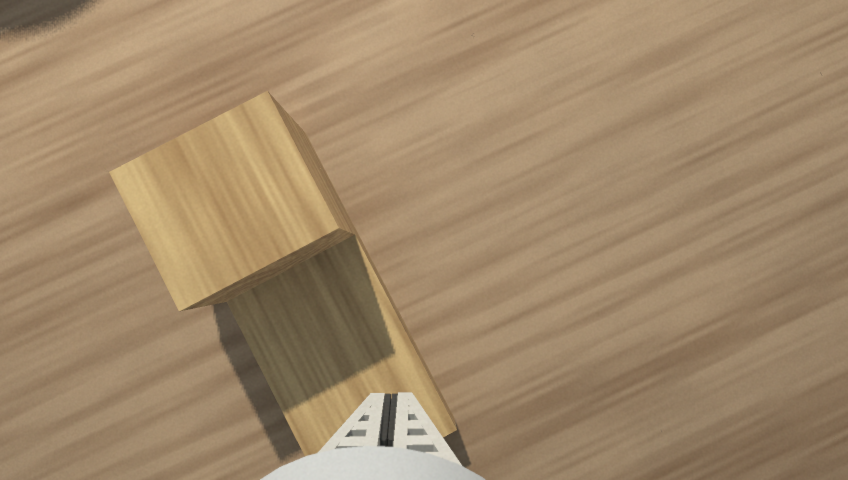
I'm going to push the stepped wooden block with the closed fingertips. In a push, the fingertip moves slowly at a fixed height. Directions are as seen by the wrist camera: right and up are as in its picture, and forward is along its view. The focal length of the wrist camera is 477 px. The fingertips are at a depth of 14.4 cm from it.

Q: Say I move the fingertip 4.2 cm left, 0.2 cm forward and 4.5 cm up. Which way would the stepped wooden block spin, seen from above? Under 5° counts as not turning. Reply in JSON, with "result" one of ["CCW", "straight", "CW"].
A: {"result": "straight"}

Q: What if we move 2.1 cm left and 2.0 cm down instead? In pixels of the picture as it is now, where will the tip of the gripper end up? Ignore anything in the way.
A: (322, 465)

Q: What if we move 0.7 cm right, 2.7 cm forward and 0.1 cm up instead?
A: (416, 371)

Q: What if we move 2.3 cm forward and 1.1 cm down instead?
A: (396, 408)
